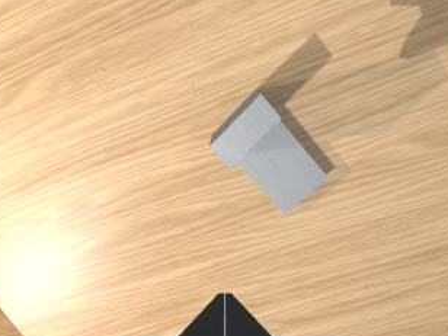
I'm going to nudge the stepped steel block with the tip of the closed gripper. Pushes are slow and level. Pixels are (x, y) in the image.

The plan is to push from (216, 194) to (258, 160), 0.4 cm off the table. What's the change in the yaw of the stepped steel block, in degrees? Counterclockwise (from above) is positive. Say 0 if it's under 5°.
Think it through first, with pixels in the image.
In the image, it goes mostly right.
The center of mass is at (258, 143).
The push's line passes below the center of mass.
Pushing right, below the center of mass, turns it counterclockwise.
Answer: 21
